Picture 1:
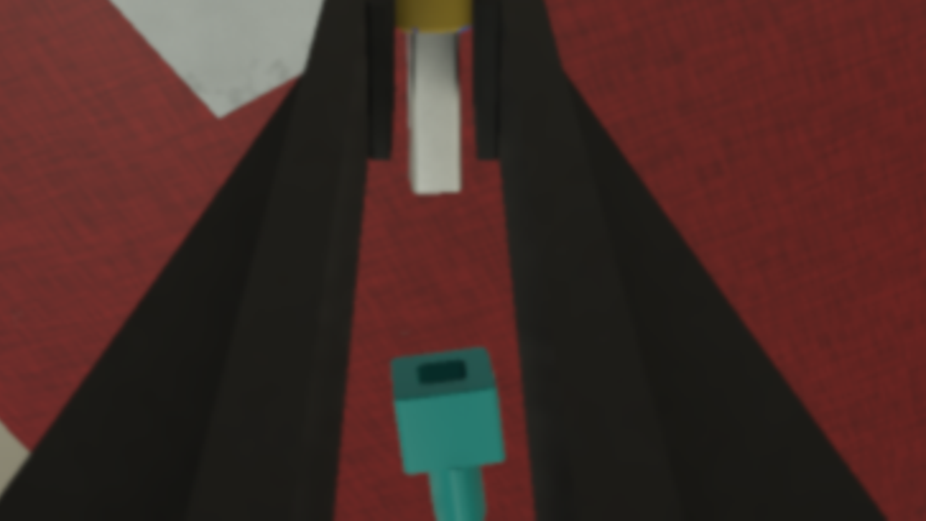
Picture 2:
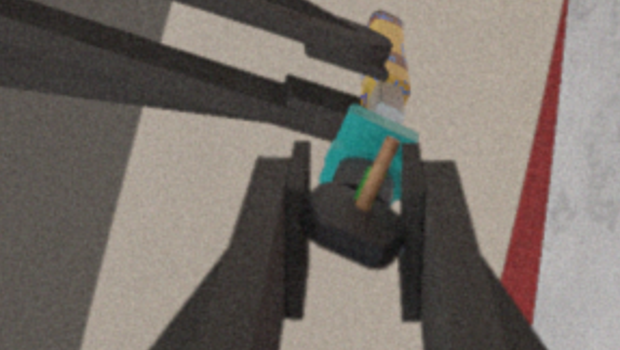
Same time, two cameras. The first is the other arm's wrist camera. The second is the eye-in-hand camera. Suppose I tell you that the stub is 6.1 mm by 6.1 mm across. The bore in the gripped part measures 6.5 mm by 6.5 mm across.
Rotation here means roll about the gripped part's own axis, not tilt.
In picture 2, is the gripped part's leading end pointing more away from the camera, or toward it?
Away
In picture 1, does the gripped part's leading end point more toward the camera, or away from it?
Toward
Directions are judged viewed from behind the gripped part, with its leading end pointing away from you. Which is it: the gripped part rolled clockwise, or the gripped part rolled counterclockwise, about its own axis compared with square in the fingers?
Clockwise
